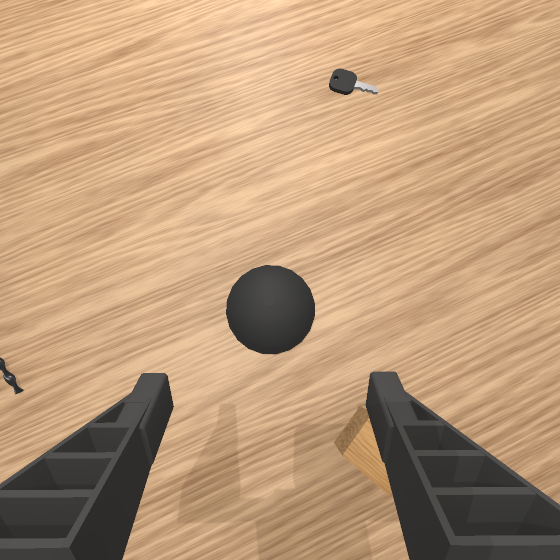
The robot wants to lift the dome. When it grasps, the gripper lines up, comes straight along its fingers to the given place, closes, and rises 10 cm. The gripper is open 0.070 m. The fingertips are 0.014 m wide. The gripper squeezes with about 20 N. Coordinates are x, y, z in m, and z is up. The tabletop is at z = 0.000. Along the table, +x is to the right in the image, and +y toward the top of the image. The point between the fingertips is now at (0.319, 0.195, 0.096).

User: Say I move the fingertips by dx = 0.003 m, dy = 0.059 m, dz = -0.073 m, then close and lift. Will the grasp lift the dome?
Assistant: No

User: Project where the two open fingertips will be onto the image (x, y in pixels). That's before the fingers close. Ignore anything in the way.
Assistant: (221, 279) and (336, 279)
